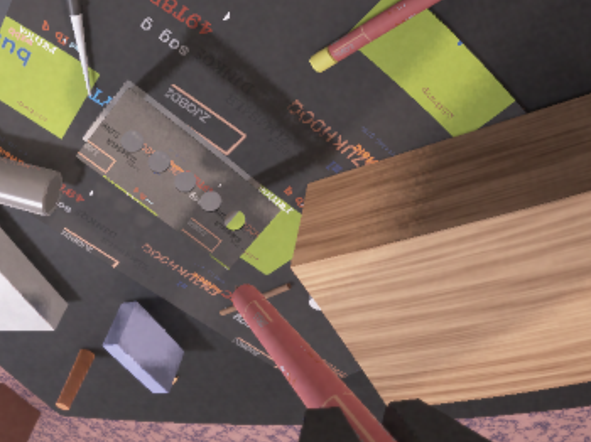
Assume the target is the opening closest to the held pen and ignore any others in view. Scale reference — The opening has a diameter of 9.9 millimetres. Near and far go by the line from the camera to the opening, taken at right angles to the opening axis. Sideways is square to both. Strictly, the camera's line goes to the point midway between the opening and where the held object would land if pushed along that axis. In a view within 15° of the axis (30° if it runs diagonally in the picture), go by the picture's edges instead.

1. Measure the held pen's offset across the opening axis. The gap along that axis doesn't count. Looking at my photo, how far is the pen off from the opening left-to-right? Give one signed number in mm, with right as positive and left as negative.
-4.1 mm
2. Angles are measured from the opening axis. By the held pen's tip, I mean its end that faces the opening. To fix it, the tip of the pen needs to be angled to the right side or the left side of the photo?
It needs to be angled to the right side.
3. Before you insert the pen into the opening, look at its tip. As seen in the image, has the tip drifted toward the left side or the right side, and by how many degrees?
The left side, 6.3 degrees
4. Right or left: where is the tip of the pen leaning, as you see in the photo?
left
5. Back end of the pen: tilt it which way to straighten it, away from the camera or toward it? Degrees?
Away from the camera, 8.0°
